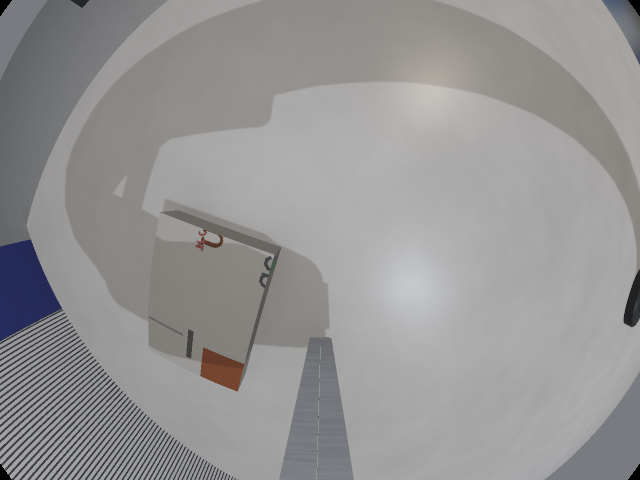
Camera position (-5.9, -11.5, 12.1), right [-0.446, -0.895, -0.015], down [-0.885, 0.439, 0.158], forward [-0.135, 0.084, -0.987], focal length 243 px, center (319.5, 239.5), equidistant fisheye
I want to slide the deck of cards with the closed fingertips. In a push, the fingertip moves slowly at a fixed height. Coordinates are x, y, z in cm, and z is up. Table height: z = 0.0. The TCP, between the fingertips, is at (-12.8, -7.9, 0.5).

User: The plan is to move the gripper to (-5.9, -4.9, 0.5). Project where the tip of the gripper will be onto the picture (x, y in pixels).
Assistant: (212, 259)

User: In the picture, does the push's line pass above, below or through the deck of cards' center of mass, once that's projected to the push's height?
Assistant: Above it

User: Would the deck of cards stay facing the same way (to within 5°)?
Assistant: No

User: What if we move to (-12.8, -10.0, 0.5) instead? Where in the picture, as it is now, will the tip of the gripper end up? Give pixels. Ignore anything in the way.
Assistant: (355, 329)
